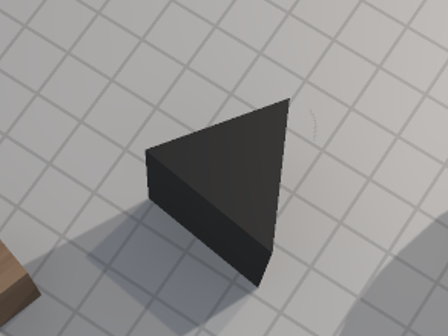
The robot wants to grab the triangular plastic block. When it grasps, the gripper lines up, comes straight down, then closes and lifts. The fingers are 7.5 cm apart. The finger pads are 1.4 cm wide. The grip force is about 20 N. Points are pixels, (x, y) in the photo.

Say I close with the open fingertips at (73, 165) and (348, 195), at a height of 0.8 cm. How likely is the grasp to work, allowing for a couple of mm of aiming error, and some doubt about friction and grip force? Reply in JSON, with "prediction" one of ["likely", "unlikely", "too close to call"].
{"prediction": "likely"}
